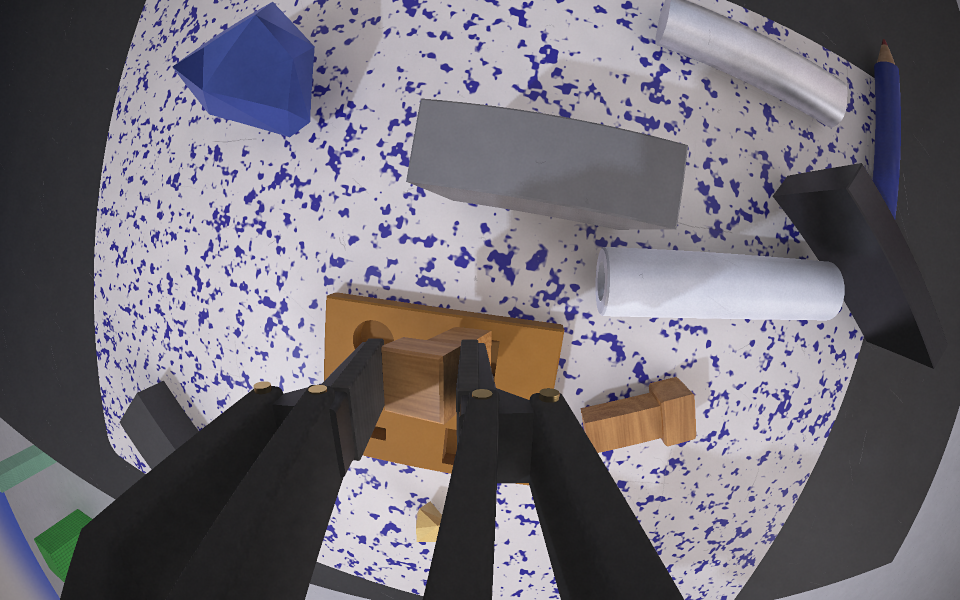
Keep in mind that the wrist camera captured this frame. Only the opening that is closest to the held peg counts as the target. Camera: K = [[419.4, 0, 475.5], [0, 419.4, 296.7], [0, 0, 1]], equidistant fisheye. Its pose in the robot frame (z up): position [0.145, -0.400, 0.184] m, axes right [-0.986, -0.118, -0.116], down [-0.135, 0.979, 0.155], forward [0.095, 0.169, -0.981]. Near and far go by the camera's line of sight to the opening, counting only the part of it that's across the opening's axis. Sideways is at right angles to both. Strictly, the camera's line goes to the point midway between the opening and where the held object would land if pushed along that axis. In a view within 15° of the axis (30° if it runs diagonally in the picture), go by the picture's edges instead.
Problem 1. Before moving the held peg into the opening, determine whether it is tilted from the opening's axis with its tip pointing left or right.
right
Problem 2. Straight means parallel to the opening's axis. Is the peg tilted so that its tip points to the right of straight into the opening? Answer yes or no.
yes
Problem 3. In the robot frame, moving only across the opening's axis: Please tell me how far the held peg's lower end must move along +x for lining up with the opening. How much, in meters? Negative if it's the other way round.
-0.0013
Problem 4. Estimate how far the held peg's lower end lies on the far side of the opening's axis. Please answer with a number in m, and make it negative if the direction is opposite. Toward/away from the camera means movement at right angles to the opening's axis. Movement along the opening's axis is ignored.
-0.0057
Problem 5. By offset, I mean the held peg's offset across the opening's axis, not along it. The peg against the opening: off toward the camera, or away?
toward the camera
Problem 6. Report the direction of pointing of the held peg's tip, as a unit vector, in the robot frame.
[-0.28, -0.03, -0.96]
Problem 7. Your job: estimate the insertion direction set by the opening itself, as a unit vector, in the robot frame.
[0.00, 0.00, -1.00]
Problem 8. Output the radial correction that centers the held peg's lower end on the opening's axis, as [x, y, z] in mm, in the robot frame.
[-1.3, 6.2, 0.0]
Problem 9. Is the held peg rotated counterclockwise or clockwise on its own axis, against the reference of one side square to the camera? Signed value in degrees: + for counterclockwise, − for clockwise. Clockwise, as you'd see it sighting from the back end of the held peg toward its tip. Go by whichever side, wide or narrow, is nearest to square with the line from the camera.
-36
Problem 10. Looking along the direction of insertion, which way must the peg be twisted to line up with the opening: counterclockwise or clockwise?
clockwise
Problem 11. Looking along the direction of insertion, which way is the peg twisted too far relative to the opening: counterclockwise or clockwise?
counterclockwise
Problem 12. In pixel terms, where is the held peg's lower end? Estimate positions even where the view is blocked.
(472, 347)
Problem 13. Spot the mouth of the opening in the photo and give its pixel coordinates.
(475, 358)
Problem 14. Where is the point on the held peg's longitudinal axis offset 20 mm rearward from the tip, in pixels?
(451, 360)
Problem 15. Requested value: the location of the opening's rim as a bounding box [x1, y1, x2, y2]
[452, 334, 499, 381]
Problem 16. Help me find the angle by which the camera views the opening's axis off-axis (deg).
19
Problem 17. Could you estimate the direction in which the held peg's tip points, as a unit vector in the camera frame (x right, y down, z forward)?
[0.39, -0.14, 0.91]
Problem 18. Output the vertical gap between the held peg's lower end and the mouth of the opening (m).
0.0049
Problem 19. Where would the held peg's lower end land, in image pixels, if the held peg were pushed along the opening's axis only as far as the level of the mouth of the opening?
(474, 344)
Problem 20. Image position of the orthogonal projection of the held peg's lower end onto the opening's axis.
(474, 361)
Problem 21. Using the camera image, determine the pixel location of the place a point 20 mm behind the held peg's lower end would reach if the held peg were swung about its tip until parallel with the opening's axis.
(466, 362)
